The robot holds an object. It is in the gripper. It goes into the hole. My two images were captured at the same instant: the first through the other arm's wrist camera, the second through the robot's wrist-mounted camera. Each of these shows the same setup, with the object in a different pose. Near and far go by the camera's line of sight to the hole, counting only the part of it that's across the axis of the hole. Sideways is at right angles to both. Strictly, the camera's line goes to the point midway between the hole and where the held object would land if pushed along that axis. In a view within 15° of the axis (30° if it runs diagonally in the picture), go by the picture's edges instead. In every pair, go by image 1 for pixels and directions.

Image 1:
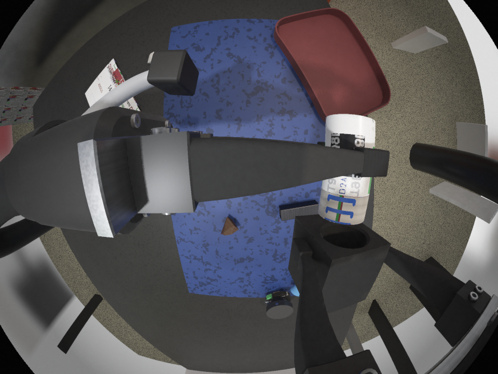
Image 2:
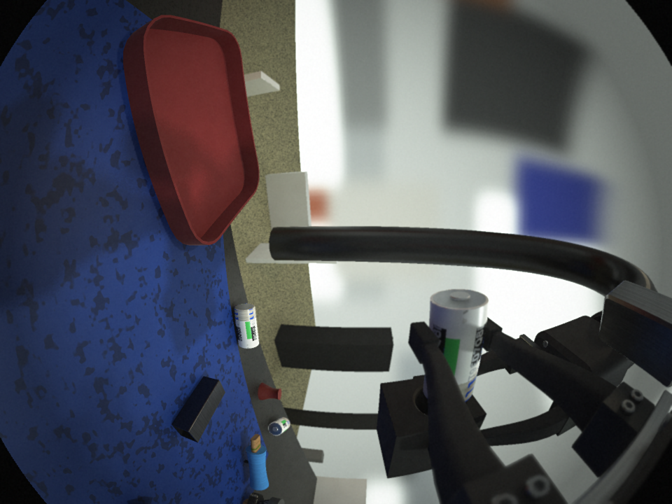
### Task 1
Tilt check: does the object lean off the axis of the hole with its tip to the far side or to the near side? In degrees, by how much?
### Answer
near side, 3 deg
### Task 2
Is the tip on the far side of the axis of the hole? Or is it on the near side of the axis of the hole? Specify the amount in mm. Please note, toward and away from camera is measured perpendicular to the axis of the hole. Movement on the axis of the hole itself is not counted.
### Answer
near side, 3.5 mm
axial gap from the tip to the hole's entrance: 11.8 mm

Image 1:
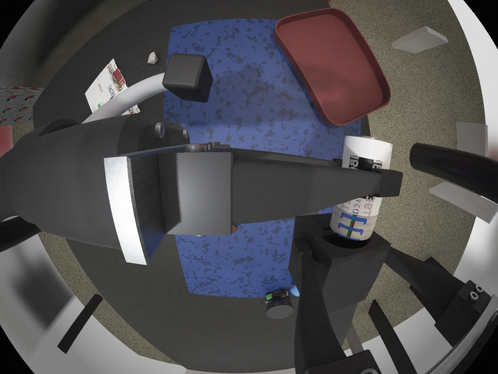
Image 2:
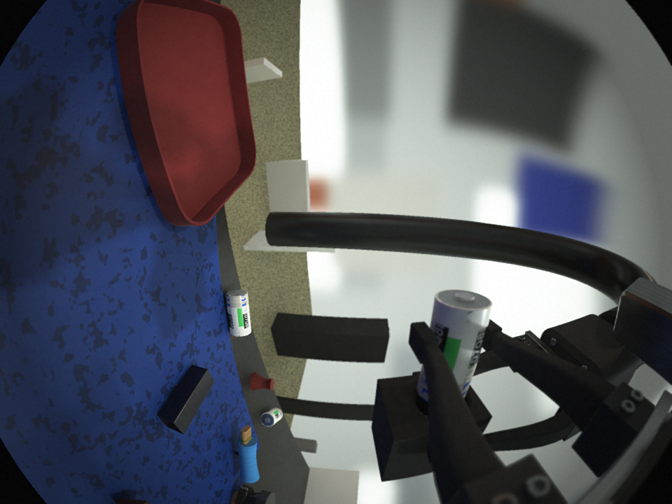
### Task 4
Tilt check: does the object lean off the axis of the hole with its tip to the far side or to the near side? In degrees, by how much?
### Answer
0 deg
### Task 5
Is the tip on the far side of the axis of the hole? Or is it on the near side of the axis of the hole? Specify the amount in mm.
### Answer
far side, 2.1 mm
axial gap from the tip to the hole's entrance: 2.8 mm

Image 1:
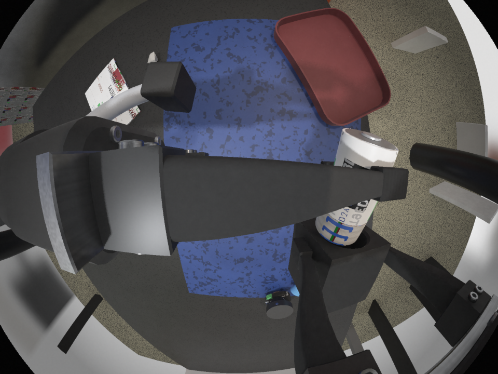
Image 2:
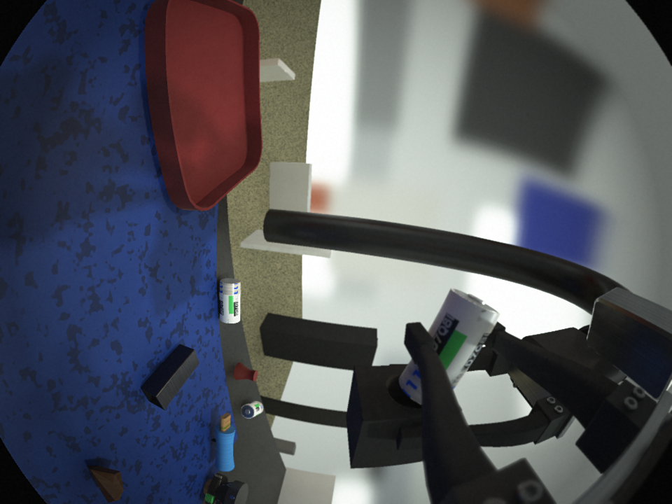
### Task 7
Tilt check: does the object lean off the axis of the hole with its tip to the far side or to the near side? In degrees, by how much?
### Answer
far side, 14 deg
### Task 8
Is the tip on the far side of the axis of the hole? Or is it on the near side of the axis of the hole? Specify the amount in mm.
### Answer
near side, 4.7 mm
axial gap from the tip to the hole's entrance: 5.1 mm
